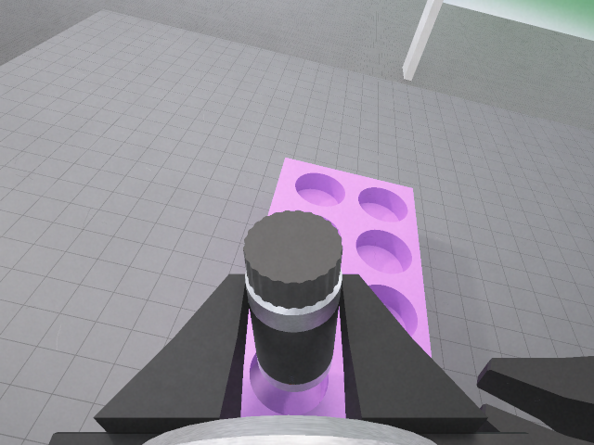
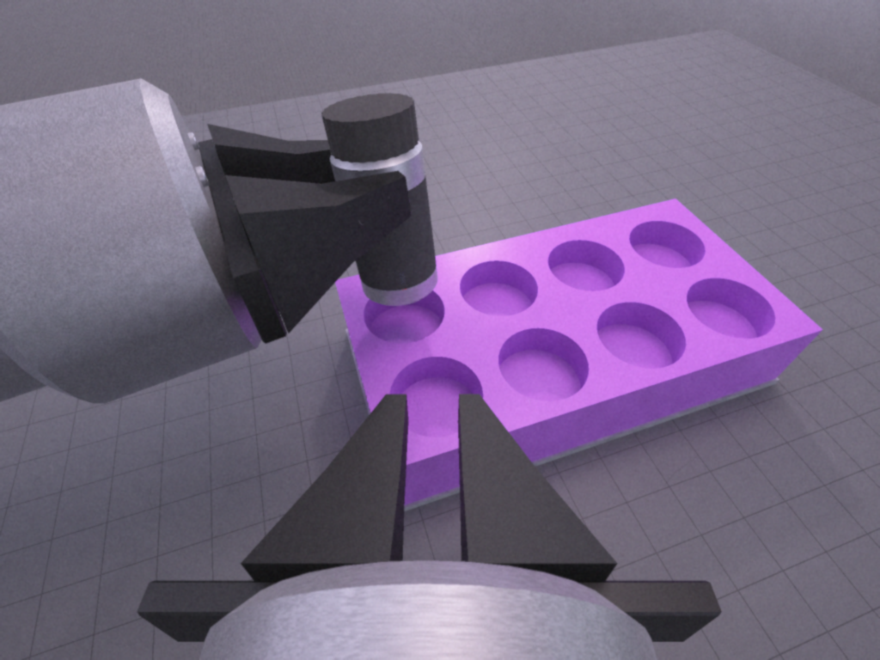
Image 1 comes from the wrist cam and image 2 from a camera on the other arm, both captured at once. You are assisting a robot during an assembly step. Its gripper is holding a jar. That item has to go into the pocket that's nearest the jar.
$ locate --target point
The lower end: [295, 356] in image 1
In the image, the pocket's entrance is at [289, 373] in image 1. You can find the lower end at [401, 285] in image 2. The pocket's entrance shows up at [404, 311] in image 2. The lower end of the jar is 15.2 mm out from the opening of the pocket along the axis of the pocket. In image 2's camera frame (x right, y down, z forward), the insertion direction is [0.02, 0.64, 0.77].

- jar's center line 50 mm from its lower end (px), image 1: [293, 281]
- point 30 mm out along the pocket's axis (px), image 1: [302, 338]
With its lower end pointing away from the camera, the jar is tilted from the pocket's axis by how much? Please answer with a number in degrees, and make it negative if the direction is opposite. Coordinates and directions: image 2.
-10
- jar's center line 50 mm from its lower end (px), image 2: [378, 164]
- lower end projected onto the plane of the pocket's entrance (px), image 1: [288, 373]
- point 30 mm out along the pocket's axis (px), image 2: [398, 258]
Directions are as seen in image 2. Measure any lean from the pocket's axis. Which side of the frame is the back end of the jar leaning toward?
Left
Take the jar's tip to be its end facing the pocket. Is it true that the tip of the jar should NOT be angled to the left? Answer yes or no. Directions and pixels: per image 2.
no
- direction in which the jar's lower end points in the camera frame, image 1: [0.00, 0.72, 0.69]
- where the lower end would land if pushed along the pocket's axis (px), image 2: [403, 310]
